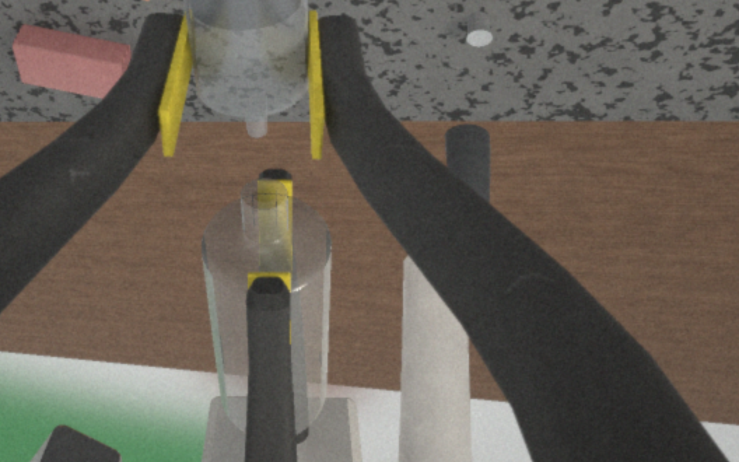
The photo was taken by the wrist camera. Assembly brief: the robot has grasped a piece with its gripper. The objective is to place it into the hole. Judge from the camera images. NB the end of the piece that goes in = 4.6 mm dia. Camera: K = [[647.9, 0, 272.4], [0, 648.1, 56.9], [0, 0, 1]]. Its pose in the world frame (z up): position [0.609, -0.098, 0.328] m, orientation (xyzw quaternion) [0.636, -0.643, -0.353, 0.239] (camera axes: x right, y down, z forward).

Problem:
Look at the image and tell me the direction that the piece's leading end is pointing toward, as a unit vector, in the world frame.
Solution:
[-0.96, -0.02, 0.27]
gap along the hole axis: 19.4 mm
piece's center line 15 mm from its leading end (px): (251, 67)
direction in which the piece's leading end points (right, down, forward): [0.05, 0.83, 0.56]
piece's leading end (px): (257, 131)
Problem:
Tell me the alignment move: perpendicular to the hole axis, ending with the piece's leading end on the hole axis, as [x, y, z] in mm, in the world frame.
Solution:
[-0.8, -0.2, -2.7]
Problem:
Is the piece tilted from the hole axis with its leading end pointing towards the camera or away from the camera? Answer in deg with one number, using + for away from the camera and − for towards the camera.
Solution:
0.4
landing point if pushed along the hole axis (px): (260, 202)
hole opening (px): (264, 193)
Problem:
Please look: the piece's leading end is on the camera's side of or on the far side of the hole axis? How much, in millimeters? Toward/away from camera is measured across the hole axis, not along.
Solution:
2.8 mm to the camera's side
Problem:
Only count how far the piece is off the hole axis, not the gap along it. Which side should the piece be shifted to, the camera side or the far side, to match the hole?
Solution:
The far side, 2.8 mm.
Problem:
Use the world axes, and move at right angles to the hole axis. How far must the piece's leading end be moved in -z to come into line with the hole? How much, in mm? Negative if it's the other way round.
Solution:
2.7
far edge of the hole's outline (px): (263, 184)
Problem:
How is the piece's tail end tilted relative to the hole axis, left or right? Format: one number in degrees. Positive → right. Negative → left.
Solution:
-1.5
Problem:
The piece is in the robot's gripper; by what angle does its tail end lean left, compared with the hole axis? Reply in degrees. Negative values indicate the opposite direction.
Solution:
1.5
